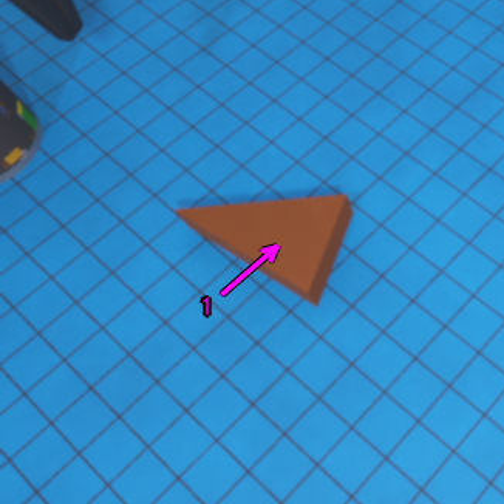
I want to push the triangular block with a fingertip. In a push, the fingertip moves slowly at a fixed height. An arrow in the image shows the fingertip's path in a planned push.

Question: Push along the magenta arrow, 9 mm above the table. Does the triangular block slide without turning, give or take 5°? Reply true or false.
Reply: true
